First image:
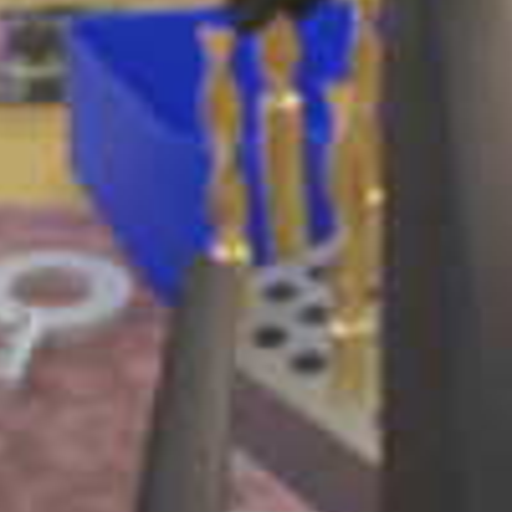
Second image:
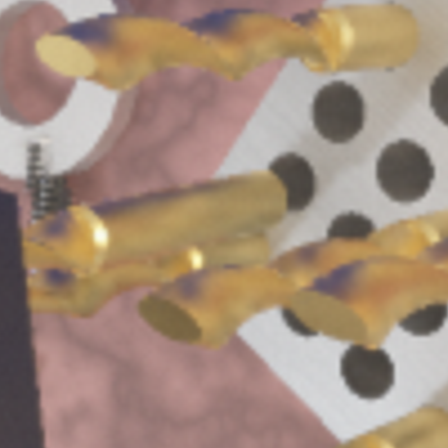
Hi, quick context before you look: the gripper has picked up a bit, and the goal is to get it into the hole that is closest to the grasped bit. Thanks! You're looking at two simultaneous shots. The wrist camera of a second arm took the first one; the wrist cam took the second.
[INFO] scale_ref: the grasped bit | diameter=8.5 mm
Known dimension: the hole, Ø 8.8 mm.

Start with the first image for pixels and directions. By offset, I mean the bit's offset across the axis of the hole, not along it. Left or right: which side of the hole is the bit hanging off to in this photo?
right
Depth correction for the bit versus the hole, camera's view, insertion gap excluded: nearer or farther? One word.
farther
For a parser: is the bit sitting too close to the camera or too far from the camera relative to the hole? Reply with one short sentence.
It is too close to the camera.
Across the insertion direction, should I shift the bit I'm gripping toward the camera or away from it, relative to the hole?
I should shift it away from the camera.
